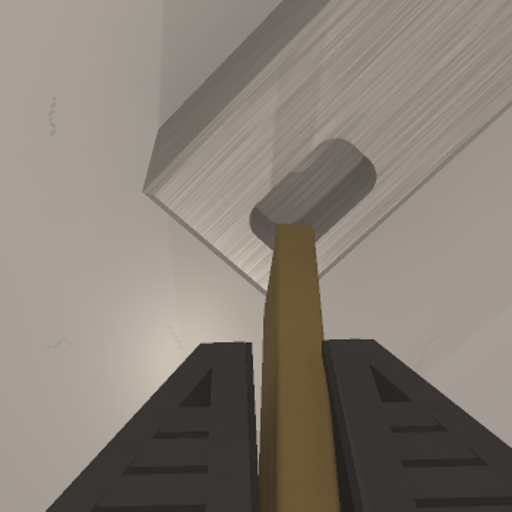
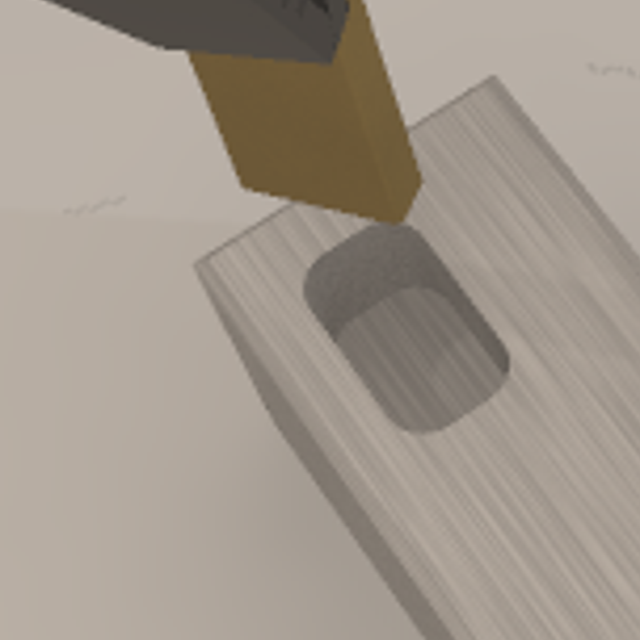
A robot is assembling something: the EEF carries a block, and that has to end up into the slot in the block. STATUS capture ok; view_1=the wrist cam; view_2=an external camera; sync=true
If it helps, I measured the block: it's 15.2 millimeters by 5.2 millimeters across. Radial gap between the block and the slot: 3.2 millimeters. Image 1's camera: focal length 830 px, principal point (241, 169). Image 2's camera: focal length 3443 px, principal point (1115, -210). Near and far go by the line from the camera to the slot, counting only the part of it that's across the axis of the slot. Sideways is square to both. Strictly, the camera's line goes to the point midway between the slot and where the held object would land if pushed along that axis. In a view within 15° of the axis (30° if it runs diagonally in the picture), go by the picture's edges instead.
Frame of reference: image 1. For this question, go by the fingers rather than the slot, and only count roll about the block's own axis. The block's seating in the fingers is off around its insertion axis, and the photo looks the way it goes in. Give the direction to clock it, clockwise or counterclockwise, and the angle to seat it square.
counterclockwise, 8°

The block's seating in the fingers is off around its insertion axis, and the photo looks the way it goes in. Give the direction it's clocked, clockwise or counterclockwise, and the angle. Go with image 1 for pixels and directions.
clockwise, 8°

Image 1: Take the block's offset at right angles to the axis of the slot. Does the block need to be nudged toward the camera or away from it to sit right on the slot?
Toward it

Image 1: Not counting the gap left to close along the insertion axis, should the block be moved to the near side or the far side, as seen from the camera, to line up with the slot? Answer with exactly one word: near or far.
near

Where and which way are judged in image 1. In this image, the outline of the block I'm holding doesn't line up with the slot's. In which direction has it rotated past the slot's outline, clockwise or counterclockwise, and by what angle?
Counterclockwise, 37°.

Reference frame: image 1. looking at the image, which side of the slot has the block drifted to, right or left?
left

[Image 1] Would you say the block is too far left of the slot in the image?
Yes

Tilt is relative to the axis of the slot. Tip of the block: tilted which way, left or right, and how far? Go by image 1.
3° to the right

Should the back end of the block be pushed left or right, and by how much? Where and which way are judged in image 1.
Right, 3°
